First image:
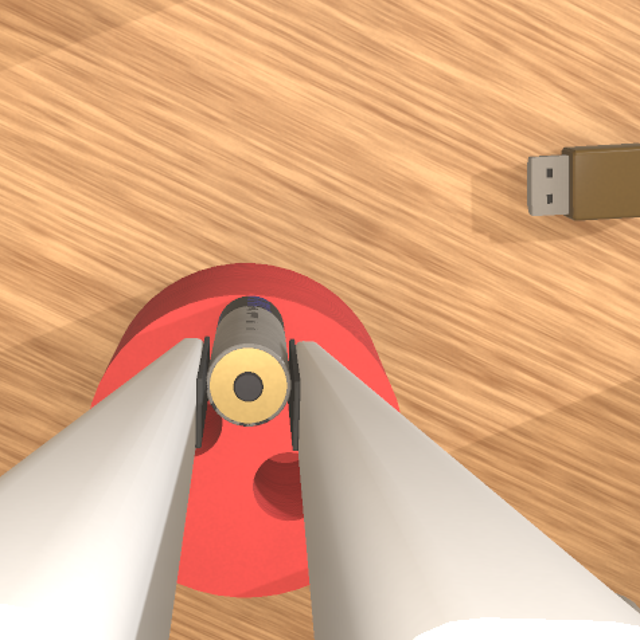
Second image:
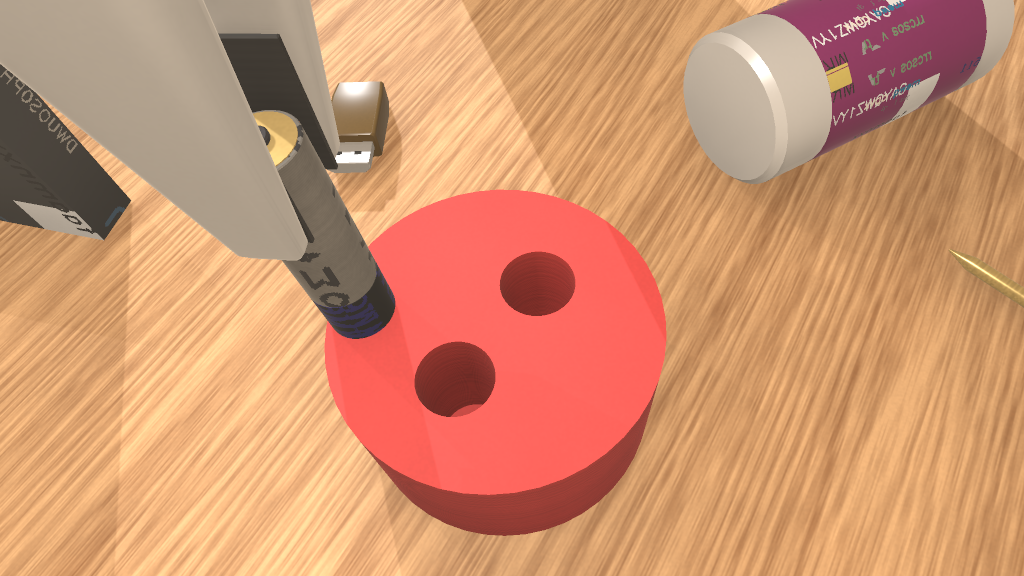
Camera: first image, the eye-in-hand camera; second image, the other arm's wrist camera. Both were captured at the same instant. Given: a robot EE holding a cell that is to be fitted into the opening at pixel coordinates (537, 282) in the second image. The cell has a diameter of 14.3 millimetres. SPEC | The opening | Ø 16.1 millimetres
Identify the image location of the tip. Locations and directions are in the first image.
(250, 328)
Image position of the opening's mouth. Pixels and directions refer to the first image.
(289, 486)
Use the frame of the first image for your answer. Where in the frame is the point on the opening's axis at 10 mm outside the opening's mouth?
(290, 505)
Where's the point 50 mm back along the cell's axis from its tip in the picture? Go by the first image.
(248, 385)
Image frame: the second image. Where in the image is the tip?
(362, 309)
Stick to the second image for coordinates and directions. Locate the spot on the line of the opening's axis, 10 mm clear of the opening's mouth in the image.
(535, 256)
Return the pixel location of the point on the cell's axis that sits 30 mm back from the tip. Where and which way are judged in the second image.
(307, 224)
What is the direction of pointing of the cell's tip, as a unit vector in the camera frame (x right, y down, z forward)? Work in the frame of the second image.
[0.13, 0.52, 0.84]
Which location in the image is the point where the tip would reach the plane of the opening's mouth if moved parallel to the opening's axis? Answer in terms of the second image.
(363, 310)
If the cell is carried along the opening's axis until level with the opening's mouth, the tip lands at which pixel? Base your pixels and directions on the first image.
(250, 327)
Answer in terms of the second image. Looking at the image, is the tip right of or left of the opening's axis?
Left
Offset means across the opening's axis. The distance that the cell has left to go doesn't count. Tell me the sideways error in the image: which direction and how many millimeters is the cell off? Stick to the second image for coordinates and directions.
Left, 37 mm
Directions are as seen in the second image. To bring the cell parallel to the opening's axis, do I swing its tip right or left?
Left
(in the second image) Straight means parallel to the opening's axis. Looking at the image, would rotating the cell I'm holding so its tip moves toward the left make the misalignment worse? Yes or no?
No
